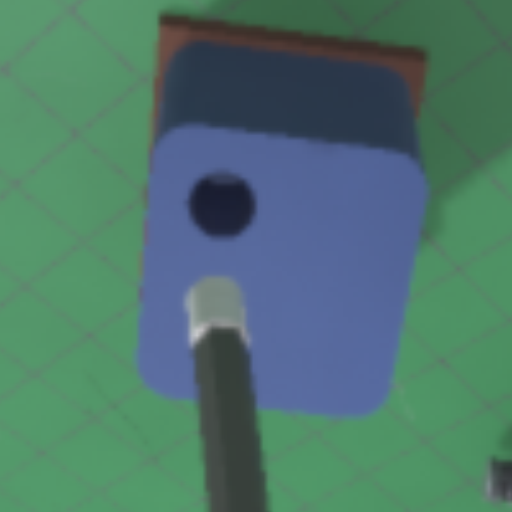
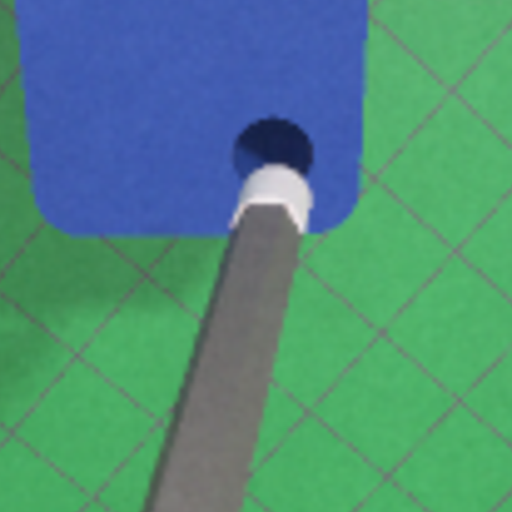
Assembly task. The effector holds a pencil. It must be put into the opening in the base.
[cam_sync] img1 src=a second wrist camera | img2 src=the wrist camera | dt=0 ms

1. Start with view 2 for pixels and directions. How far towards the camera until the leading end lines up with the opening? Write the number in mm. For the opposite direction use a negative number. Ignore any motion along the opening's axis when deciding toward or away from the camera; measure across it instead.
-5.3
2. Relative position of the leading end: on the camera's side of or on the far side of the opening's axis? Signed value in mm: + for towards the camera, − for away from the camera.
+5.3
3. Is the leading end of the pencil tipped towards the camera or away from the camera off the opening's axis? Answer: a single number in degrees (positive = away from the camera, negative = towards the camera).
+10
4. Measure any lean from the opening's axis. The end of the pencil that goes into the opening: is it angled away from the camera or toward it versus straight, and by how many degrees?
Away from the camera, 10°
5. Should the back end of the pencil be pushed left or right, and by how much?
Right, 6°
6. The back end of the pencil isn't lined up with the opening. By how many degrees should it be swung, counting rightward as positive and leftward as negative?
+6°
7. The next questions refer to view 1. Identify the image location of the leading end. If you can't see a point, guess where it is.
[214, 295]
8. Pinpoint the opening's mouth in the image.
[222, 205]
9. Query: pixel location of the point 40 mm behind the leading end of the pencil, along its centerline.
[235, 480]
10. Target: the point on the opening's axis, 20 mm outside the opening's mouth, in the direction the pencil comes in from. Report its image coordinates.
[218, 260]
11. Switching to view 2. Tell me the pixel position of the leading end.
[276, 197]
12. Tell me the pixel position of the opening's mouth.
[272, 155]
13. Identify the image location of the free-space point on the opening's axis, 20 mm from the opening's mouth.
[276, 237]
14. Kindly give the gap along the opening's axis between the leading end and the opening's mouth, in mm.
20.0 mm
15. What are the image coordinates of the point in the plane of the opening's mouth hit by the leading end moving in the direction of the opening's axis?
[273, 117]
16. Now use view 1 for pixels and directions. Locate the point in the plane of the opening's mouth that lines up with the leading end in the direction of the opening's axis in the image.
[218, 239]
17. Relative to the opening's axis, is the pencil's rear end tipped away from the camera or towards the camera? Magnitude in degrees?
away, 10 degrees
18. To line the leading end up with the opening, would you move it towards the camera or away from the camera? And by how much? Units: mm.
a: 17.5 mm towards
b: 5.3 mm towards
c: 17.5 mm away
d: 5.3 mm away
b
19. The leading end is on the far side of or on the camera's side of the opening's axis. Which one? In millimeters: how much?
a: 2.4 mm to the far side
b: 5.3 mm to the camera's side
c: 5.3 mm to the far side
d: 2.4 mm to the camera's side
c
